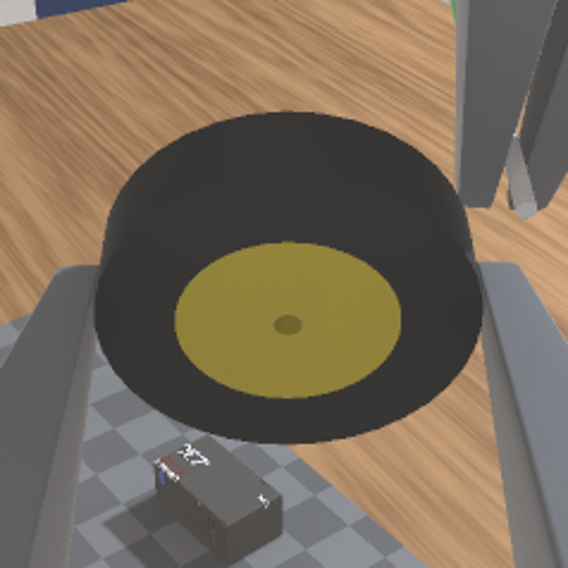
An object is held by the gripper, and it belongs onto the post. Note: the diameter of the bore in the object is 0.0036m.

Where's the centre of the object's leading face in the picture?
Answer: [286, 254]
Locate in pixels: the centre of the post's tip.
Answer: [526, 210]
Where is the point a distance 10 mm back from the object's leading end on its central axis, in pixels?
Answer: [287, 308]
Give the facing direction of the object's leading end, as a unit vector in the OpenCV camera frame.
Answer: [0.01, -0.68, 0.74]
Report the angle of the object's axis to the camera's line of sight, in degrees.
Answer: 44
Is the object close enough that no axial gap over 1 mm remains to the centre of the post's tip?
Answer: no
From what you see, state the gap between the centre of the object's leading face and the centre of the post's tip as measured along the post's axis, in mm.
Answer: 12
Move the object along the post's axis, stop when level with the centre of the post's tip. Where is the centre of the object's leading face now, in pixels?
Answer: [286, 201]
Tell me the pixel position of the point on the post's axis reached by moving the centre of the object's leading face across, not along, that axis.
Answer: [540, 264]
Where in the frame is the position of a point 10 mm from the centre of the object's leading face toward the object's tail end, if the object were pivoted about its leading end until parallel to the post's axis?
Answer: [287, 305]
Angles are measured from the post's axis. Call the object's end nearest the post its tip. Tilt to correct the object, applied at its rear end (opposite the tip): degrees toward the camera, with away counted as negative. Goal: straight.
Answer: 3°
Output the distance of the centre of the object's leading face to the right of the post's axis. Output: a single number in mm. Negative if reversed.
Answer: -33
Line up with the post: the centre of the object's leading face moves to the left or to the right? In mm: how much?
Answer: 33 mm right
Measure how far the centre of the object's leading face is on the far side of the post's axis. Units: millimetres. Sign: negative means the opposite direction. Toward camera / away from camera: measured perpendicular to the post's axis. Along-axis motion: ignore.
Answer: -7
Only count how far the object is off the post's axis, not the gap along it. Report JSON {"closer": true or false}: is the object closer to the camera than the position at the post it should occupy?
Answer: {"closer": true}
